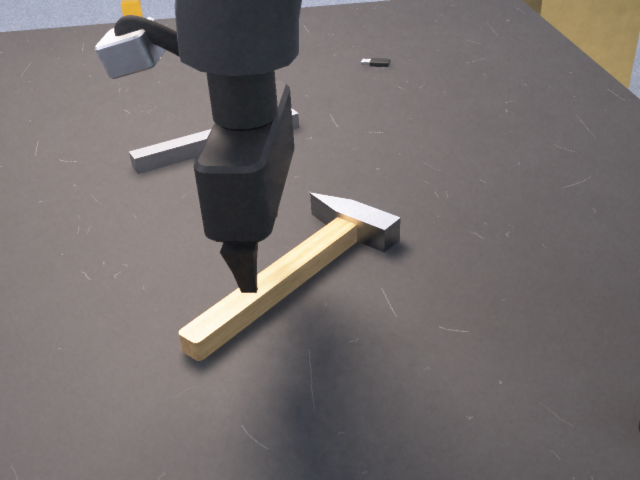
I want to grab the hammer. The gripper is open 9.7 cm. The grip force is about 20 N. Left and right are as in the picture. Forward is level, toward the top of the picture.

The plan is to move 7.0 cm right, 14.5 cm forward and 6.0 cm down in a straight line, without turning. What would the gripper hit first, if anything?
The hammer
